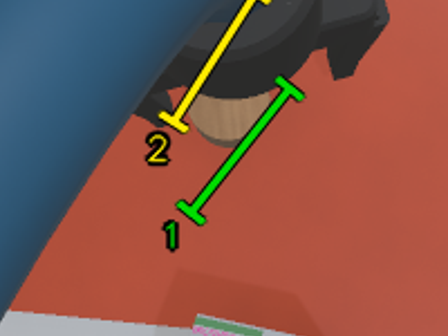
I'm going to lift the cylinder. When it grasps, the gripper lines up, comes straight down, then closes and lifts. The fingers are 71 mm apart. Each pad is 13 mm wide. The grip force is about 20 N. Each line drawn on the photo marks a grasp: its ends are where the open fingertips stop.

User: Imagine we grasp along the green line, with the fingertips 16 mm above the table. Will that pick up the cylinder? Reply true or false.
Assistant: false
